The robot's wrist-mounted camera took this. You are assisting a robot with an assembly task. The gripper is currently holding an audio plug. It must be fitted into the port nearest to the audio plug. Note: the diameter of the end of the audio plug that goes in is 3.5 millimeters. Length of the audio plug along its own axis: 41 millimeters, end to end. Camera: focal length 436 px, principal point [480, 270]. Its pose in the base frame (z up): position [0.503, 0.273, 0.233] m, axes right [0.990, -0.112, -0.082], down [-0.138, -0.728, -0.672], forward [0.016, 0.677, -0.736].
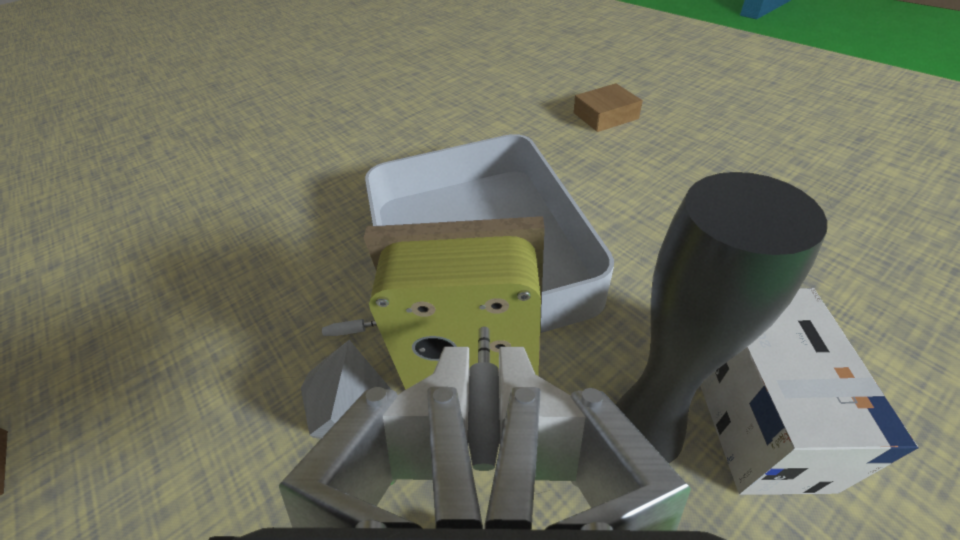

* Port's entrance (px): [496, 306]
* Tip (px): [484, 328]
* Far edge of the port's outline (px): [496, 309]
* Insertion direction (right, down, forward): [0.01, -0.74, 0.67]
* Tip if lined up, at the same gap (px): [497, 335]
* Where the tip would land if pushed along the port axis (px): [484, 299]

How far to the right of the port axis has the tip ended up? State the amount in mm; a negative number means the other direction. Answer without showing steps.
-4

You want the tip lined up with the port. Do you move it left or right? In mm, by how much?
4 mm right

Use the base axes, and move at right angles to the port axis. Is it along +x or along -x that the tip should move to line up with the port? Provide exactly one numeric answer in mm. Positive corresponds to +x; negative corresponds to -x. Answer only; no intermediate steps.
4

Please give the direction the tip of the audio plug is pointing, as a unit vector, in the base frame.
[0.12, 0.99, 0.00]

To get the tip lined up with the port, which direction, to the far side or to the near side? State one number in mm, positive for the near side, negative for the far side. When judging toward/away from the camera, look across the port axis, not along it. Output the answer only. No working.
-4

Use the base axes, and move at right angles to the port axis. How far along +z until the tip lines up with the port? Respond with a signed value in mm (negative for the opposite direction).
-4

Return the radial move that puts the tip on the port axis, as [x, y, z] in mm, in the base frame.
[3.8, -0.5, -3.9]

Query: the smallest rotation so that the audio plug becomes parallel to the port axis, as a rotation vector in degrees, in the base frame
[0, 0, 0]
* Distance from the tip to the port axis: 5 mm
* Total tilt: 0 degrees
